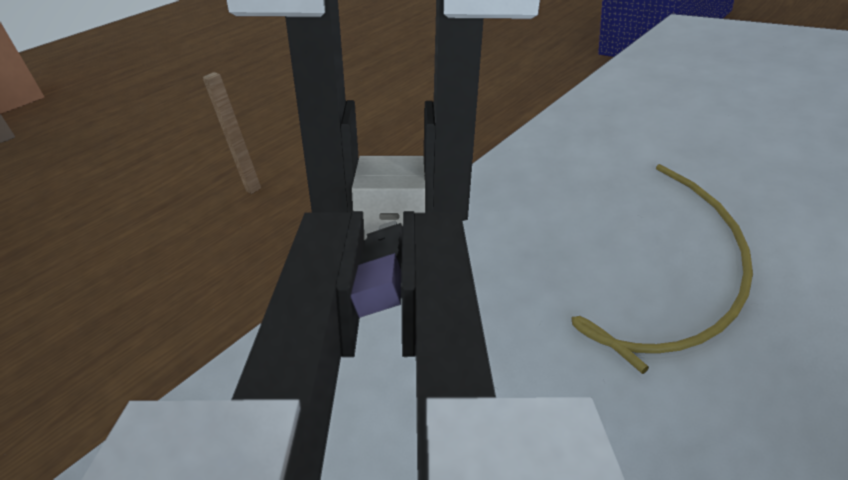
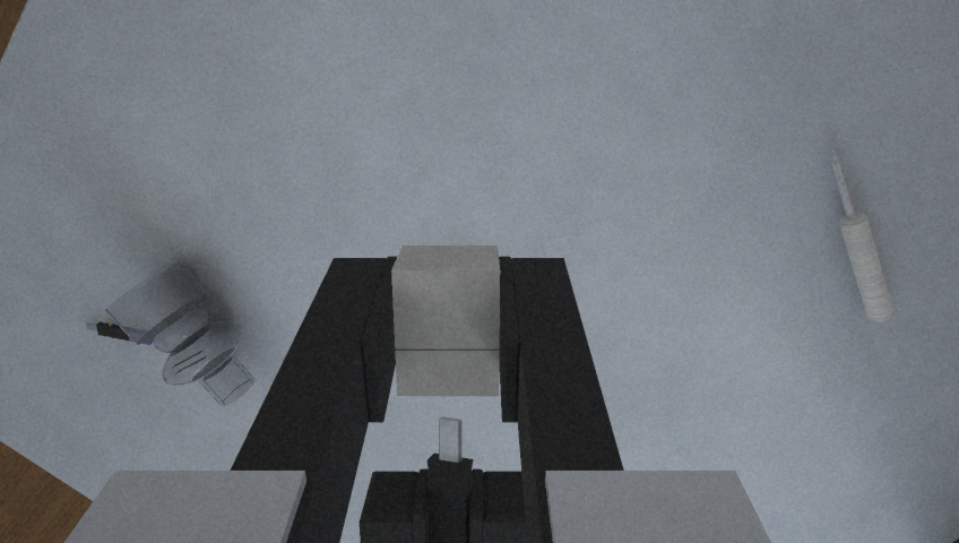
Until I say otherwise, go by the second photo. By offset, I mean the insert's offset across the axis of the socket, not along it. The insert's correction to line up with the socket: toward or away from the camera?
Away
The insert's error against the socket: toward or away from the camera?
Toward
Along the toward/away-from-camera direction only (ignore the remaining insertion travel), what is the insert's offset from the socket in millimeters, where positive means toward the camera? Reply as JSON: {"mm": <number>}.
{"mm": 1.5}
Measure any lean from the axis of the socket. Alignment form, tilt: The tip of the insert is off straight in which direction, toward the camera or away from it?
The tip is off straight by 10° away from the camera.
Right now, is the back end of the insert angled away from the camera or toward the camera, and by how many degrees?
Toward the camera, 10 degrees
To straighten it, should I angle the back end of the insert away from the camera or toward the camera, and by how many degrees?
Away from the camera, 10 degrees
